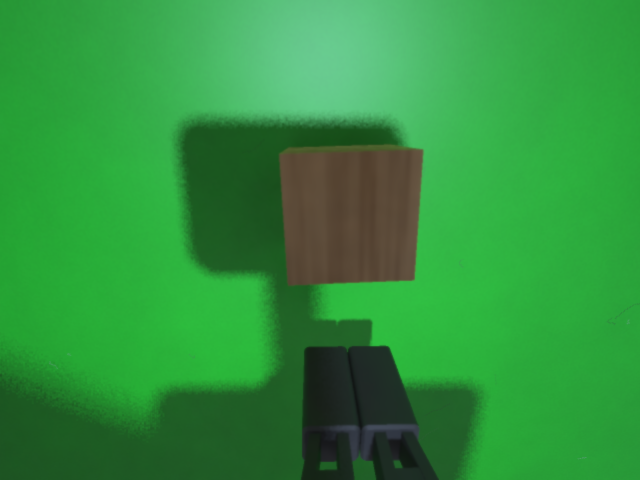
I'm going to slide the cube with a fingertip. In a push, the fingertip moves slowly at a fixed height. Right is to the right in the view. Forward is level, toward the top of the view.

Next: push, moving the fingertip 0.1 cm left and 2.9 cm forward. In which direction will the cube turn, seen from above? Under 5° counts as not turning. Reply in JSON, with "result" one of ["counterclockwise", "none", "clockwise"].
{"result": "none"}
